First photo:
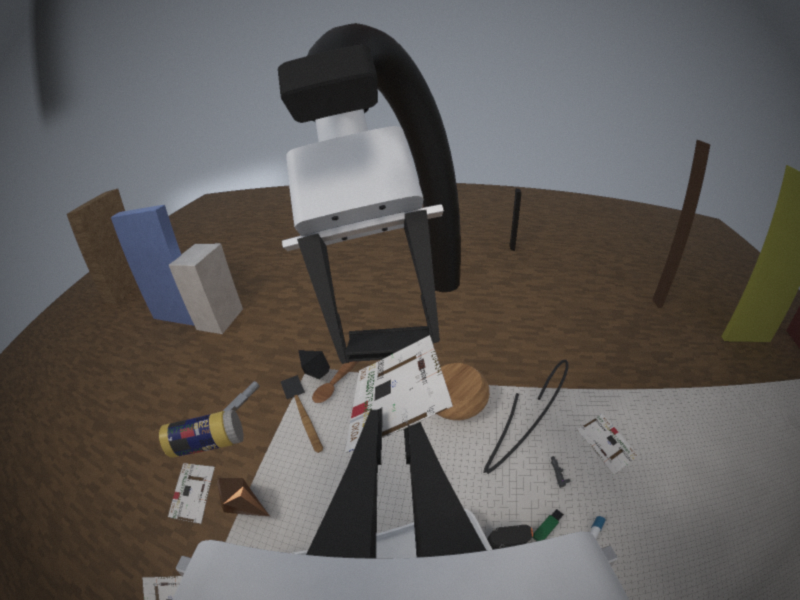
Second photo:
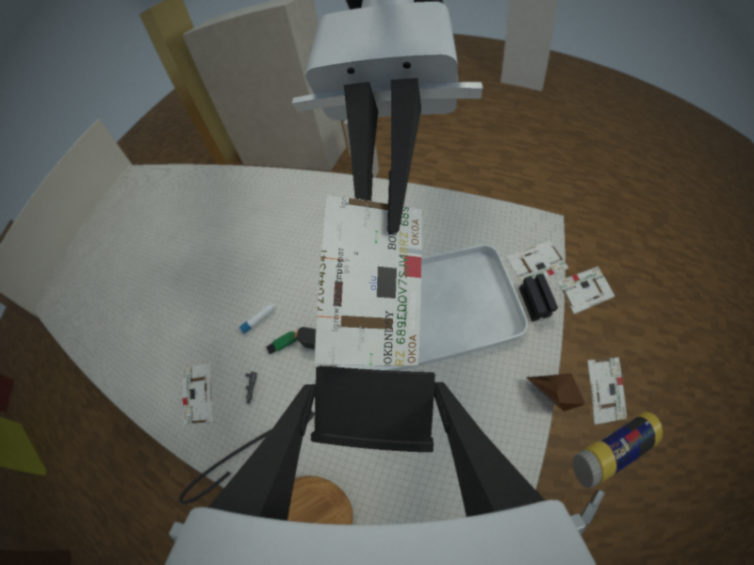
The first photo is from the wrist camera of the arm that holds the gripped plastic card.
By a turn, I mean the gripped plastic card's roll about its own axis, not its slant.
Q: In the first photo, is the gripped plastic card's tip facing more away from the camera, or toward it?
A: away

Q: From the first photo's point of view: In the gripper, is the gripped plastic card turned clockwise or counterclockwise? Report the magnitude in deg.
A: 27.9 degrees counterclockwise

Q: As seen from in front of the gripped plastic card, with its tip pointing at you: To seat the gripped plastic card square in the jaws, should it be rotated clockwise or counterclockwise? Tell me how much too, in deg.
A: 27.9 degrees counterclockwise
